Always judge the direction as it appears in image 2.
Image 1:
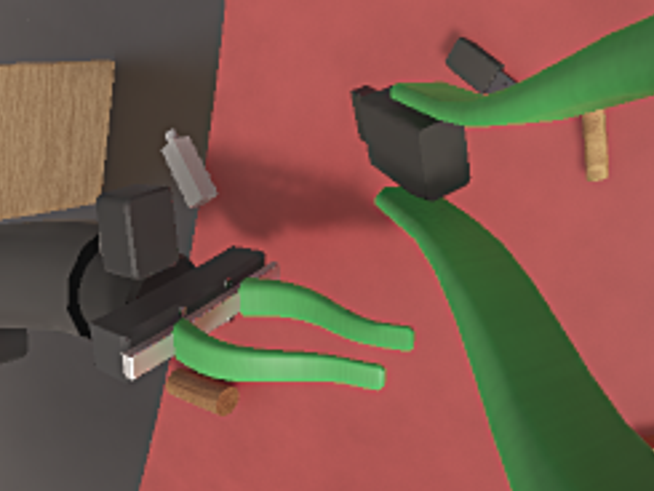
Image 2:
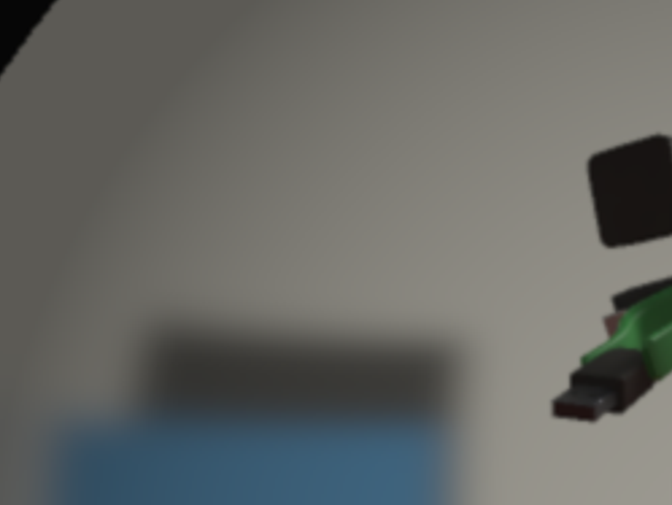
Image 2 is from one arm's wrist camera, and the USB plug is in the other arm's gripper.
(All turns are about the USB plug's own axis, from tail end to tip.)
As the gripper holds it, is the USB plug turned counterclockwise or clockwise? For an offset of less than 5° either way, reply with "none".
Clockwise

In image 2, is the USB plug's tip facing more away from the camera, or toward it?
Toward

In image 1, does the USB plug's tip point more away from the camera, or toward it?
Away
